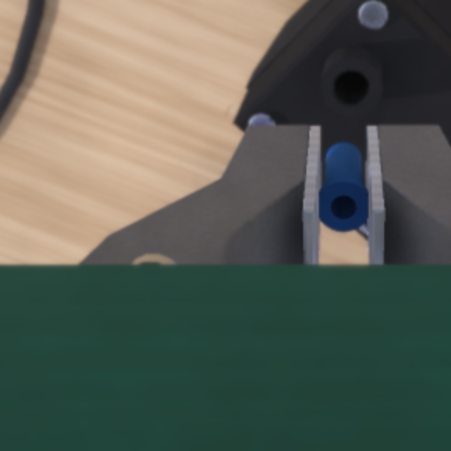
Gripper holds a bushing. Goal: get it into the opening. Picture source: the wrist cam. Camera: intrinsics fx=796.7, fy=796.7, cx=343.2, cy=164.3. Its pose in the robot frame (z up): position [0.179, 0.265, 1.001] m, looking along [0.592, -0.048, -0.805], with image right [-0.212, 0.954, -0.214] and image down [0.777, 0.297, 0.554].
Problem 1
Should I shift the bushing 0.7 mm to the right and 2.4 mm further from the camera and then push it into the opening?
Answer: Yes. It's already straight, so go ahead.
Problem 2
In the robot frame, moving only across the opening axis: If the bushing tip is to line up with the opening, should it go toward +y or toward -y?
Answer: +y
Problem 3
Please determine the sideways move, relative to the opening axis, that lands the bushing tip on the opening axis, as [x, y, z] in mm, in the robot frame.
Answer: [2.1, 1.2, 0.4]
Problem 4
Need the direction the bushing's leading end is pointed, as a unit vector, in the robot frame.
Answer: [0.27, -0.15, -0.95]
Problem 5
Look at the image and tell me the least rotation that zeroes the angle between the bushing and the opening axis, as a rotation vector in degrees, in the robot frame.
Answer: [1, 2, 0]
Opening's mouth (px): [351, 88]
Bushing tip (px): [343, 159]
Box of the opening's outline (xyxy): [334, 71, 369, 104]
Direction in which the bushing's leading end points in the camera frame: [0.00, -0.36, 0.93]
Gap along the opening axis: 47.8 mm
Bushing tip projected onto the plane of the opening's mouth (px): [349, 78]
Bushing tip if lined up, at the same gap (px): [347, 172]
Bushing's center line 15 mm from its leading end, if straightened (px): [341, 196]
